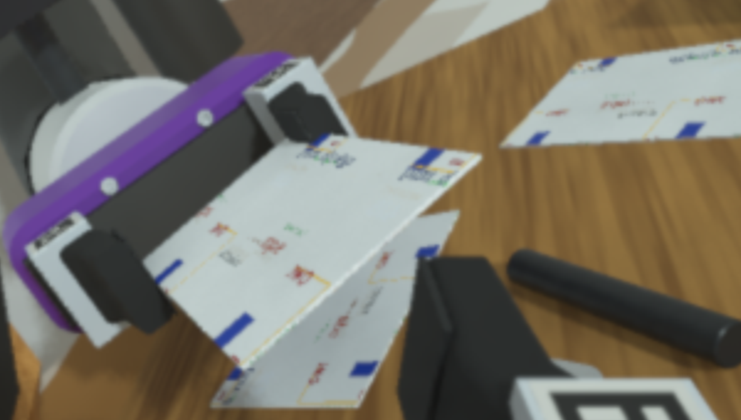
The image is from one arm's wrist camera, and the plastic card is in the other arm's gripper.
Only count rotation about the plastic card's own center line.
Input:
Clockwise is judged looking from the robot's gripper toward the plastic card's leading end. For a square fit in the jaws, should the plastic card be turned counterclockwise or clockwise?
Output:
counterclockwise
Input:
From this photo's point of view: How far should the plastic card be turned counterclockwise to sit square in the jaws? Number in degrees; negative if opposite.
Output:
-5
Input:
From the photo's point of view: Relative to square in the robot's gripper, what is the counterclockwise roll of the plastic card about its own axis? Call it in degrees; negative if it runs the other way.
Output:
5
